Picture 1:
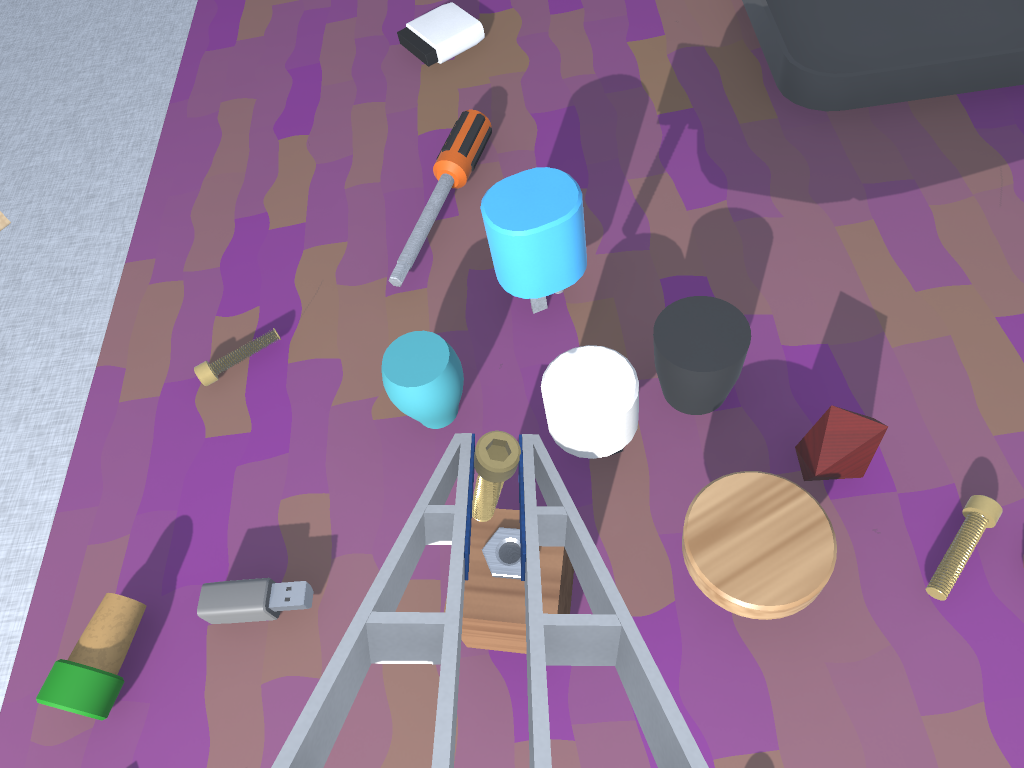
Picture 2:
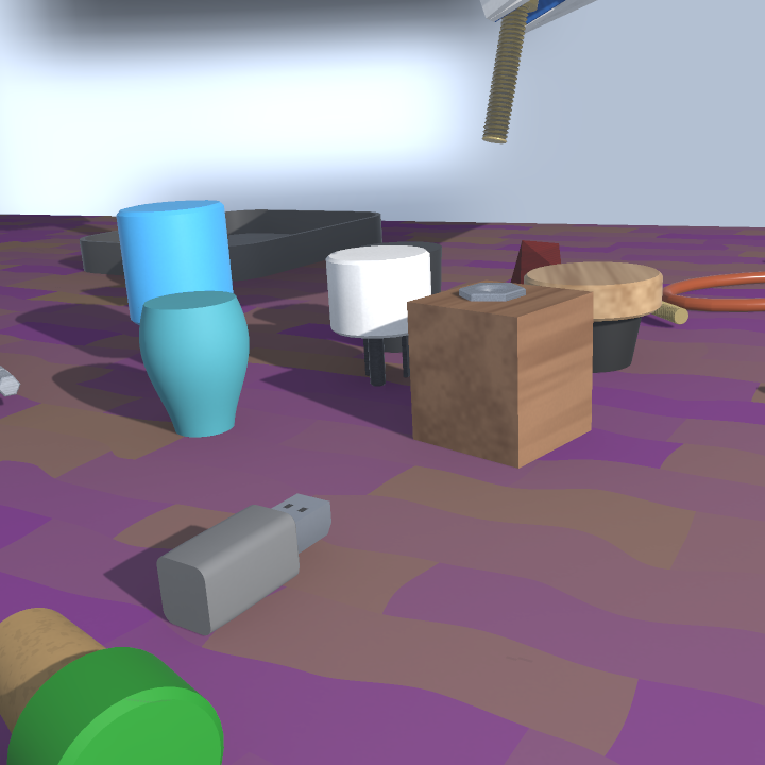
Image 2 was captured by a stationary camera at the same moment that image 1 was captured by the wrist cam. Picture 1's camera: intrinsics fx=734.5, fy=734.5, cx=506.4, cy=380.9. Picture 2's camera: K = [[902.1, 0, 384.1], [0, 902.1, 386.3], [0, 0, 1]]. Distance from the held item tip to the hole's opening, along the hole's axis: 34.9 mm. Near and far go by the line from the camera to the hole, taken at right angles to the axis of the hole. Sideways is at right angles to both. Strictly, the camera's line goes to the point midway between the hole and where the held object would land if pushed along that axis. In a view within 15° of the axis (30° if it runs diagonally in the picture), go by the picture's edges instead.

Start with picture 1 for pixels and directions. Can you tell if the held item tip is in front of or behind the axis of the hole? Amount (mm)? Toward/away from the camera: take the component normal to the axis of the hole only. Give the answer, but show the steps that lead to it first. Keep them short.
Picture 1: bottom at (482, 510), hole at (509, 551)
Picture 2: bottom at (494, 141), hole at (492, 287)
Let g be the gap along the axis, d the offset away from picture 1's camera, and s the offset to the right in picture 1
s ≈ -2.6 mm
In picture 1 it looks 11.5 mm out along the axis: 0.37 g + 0.93 d + 0.02 s = 11.5
In picture 2 it looks 33.7 mm out along the axis: 0.98 g + 0.03 d + 0.19 s = 33.7
Solving: g = 34.9 mm, d = -1.5 mm
Final answer: in front, 1.5 mm
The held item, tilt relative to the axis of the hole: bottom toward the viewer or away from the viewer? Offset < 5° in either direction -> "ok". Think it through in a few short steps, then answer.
Bottom at (482, 510)
30 mm back along its center line: (495, 462)
If it were straight, that would be at (458, 453)
The difference has a component of 19.5 px toward the viewer
At about 4.17 px/mm, that's 19.5 / 4.17 = 4.7 mm
Its top leans asin(4.7 / 30) = 9° that way, so its bottom points away from the viewer
Final answer: away
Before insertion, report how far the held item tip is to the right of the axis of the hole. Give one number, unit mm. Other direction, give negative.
-2.6
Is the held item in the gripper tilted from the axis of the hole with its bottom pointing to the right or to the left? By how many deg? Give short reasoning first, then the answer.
Bottom at (482, 510)
30 mm back along its center line: (495, 462)
If it were straight, that would be at (458, 453)
The difference has a component of 31.3 px to the right
At about 4.78 px/mm, that's 31.3 / 4.78 = 6.5 mm
Its top leans asin(6.5 / 30) = 13° that way, so its bottom points to the left
Final answer: left, 13°
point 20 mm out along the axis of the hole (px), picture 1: (499, 524)
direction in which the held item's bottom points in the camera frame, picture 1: [-0.12, 0.49, 0.86]
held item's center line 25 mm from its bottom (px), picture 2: (512, 29)
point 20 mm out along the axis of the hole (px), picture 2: (490, 205)
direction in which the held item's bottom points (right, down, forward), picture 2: [-0.15, 0.98, 0.12]
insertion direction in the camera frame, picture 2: [0.05, 0.95, 0.29]
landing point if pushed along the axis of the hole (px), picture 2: (496, 290)
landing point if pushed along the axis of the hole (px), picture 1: (503, 559)
